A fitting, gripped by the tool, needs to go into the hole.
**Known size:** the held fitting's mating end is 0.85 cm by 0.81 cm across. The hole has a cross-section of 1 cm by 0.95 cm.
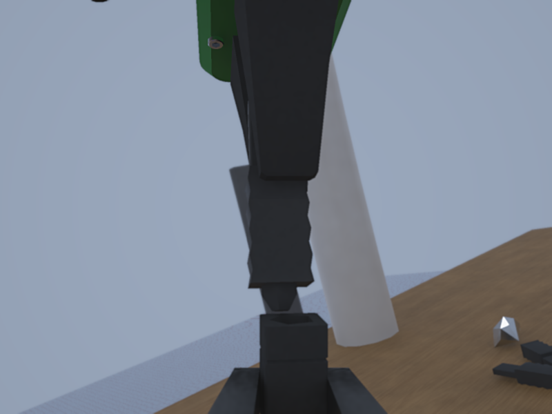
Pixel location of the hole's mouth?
(292, 319)
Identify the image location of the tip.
(281, 310)
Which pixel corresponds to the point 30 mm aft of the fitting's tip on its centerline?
(275, 190)
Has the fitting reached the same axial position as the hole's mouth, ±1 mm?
yes
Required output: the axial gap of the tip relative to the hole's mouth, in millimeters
1 mm
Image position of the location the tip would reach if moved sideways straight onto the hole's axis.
(292, 315)
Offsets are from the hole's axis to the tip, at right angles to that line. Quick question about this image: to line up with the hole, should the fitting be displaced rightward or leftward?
It should be displaced rightward.
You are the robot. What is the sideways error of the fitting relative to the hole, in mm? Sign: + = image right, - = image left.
-3 mm
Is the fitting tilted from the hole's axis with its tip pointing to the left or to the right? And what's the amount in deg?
right, 2.7°
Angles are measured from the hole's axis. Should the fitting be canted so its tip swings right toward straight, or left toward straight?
Left
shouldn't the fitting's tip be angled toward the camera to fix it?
no
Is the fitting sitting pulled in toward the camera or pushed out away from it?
Pushed out away from the camera, 6 mm.
